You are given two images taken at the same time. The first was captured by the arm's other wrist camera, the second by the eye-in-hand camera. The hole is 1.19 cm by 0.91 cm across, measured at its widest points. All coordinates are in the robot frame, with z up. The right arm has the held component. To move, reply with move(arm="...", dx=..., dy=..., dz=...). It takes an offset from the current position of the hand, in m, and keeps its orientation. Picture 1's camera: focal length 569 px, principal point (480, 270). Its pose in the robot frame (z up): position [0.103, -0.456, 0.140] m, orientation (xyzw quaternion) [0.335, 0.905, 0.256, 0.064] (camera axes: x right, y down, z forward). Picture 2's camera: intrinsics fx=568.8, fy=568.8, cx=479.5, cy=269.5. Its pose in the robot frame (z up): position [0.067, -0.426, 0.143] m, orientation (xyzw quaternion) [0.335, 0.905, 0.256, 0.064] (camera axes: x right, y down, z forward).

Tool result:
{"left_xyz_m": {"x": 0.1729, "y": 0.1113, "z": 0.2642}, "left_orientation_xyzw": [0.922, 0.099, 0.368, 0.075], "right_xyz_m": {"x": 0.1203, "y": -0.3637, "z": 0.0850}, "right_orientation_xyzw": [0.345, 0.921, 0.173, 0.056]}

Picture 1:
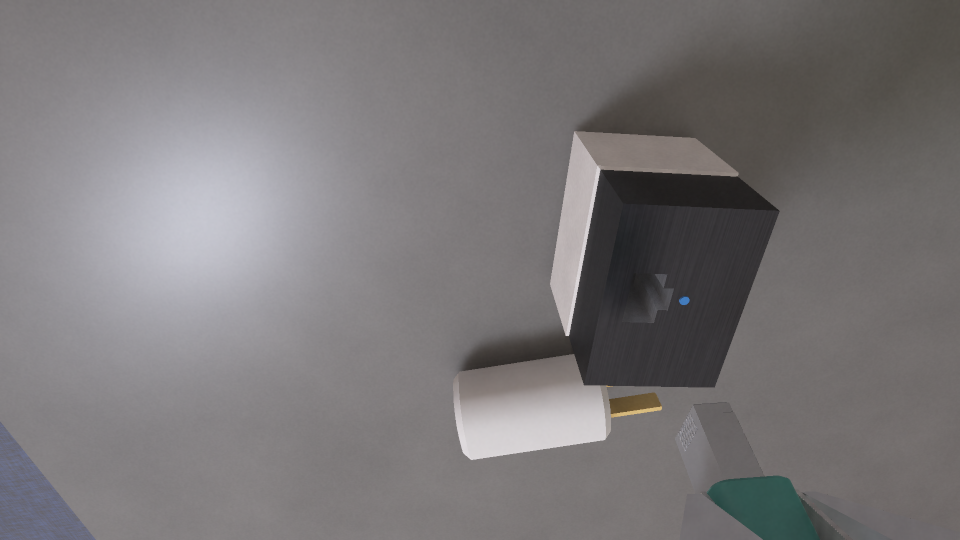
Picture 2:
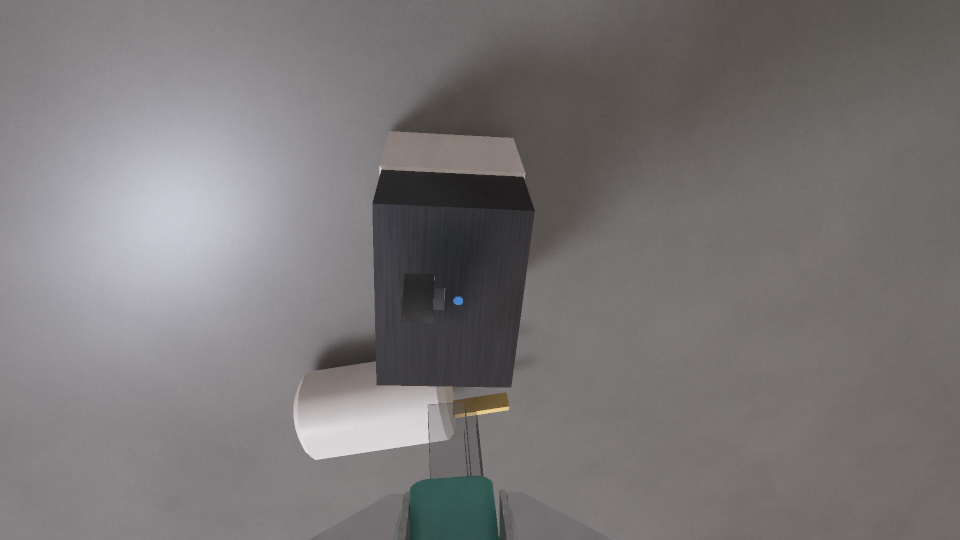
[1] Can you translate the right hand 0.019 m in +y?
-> move(arm="right", dx=0.0000, dy=0.0190, dz=0.0000)

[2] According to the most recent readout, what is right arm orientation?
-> [0.345, 0.921, 0.173, 0.056]

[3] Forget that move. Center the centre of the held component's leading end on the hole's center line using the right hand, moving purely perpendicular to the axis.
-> move(arm="right", dx=-0.0037, dy=-0.0131, dz=0.0000)
